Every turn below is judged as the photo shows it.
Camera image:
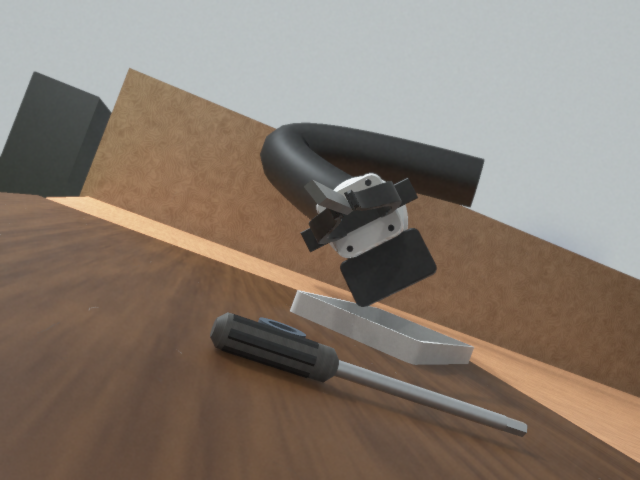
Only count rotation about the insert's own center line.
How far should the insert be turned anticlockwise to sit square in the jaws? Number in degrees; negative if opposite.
-12
